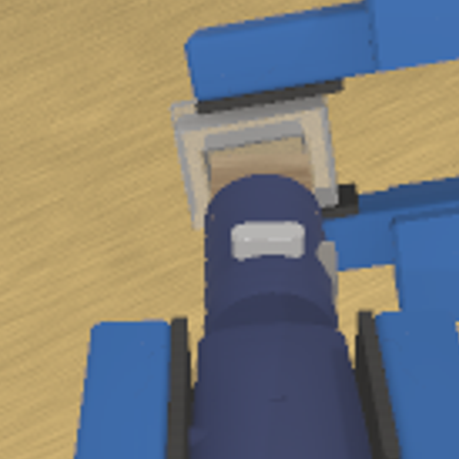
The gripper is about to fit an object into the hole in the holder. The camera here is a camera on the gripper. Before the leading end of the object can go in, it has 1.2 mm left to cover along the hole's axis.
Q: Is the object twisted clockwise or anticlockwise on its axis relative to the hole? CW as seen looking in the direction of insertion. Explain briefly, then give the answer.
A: Across its tip, its midline runs from (214, 173) to (304, 169)
Matched to the hole, that would run from (215, 178) to (304, 164)
So it's rolled about 8° clockwise
Final answer: Clockwise

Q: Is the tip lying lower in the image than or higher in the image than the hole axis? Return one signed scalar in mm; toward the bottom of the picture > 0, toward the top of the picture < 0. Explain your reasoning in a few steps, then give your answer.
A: Tip at (259, 171), hole at (257, 170)
Gap along the axis ≈ 1.2 mm
Pushed straight in, it lands at (259, 169)
Its miss has a component of 0.2 px toward the top of the picture
Scale that way ≈ 5.64 px/mm
Offset = 0.2 / 5.64 = 0.0 mm
Final answer: 0.0

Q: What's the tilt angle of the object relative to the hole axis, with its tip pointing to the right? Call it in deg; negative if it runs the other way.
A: -1

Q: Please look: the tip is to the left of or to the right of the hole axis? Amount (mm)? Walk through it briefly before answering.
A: Tip at (259, 171), hole at (257, 170)
Gap along the axis ≈ 1.2 mm
Pushed straight in, it lands at (259, 169)
Its miss has a component of 1.3 px to the right
Scale that way ≈ 5.64 px/mm
Offset = 1.3 / 5.64 = 0.2 mm
Final answer: 0.2 mm right

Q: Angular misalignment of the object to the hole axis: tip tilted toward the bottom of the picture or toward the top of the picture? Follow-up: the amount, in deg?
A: 18° up

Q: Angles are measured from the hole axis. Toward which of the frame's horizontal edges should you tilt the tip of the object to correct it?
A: Toward the bottom edge
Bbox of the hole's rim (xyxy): [202, 136, 312, 203]
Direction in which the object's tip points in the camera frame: [-0.04, -0.70, 0.71]
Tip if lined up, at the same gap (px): (258, 171)
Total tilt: 18°
